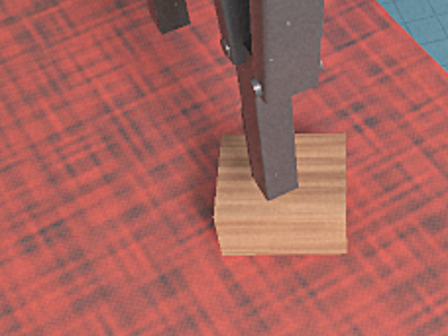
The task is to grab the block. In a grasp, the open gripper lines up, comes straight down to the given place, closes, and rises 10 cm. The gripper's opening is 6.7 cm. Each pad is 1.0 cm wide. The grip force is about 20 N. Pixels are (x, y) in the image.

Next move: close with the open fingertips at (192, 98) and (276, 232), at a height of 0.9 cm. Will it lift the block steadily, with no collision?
No
